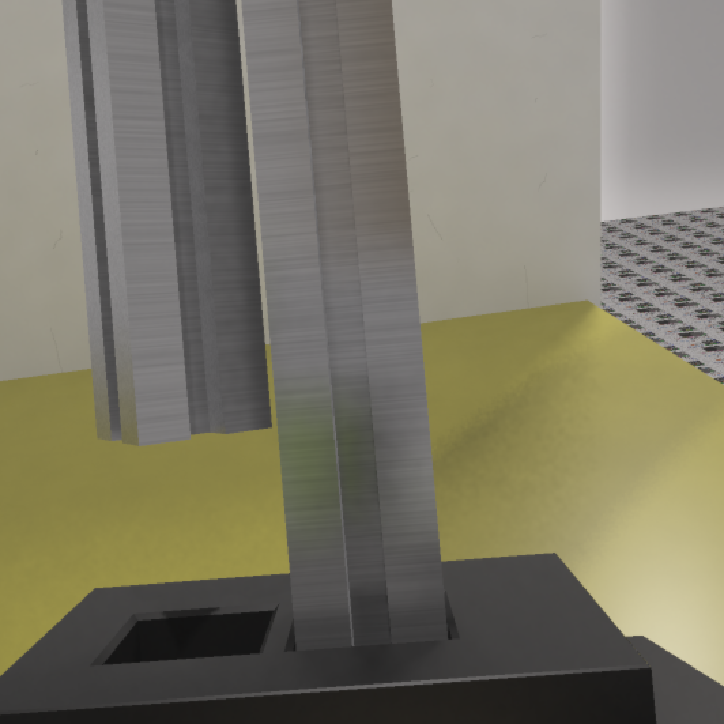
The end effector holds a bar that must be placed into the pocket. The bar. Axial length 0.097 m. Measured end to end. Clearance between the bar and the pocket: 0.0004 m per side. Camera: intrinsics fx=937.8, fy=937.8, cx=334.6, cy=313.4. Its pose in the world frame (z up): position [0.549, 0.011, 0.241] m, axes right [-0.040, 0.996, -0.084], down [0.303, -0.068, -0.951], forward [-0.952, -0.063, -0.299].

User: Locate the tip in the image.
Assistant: [182, 433]
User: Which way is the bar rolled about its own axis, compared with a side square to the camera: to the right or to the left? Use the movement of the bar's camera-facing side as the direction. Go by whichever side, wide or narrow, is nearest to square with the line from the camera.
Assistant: right
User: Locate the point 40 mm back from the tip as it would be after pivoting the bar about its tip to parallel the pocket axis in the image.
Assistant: [153, 78]
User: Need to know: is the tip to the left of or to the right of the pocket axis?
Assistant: right
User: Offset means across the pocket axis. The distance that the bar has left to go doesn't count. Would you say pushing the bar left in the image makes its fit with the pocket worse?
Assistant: No
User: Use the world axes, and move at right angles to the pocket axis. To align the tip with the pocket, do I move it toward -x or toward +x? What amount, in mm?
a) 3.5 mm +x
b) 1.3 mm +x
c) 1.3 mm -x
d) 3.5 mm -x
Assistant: a
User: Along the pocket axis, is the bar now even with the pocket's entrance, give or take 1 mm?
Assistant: no
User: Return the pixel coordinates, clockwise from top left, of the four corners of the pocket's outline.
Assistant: [137, 614], [273, 604], [256, 651], [97, 663]
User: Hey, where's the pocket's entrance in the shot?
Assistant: [192, 631]
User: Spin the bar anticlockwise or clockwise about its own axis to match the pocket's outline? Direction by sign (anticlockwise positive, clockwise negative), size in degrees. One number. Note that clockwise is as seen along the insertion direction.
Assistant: -32
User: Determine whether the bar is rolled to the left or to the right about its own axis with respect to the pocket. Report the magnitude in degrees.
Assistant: right, 32 deg
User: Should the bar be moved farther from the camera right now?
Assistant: No
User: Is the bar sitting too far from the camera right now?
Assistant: Yes
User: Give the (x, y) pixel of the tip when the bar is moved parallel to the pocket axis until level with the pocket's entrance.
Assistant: [197, 621]
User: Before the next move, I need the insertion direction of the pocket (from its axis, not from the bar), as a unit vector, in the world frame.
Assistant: [0.32, 0.02, -0.95]
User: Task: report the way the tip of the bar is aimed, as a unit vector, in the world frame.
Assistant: [0.32, 0.02, -0.95]
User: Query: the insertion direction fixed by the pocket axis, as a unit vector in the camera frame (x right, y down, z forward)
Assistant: [0.09, 1.00, -0.02]
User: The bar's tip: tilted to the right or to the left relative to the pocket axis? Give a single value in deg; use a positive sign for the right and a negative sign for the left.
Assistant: 0
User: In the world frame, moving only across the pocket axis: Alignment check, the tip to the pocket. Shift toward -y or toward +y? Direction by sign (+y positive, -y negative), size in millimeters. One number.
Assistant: 0.2
